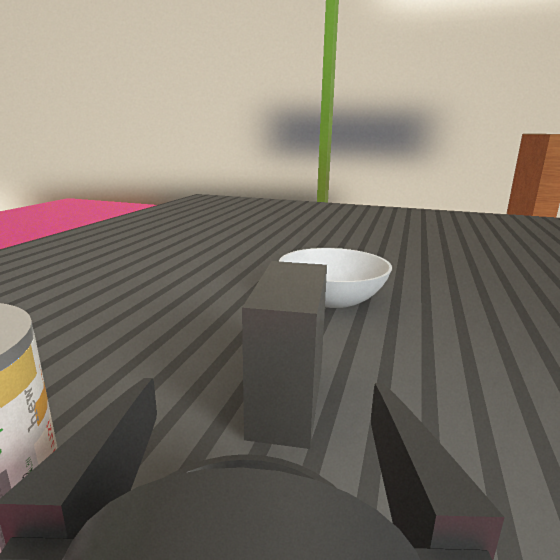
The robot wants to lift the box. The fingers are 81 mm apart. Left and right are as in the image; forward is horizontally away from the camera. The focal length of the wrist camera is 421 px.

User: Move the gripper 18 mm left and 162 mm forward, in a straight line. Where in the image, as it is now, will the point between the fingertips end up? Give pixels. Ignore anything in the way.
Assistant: [247, 265]

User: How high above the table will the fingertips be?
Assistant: 92 mm

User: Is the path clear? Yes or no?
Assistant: No

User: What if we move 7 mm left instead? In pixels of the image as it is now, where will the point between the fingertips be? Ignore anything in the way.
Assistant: [245, 399]

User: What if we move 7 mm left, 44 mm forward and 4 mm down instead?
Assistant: [251, 350]

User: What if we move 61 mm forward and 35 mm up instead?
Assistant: [268, 260]

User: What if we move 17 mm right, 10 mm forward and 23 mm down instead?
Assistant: [306, 432]

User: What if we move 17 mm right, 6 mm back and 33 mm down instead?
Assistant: [308, 482]

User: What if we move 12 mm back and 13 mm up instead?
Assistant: [261, 386]

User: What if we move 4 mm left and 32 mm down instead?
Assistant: [254, 467]

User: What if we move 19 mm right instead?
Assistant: [314, 400]
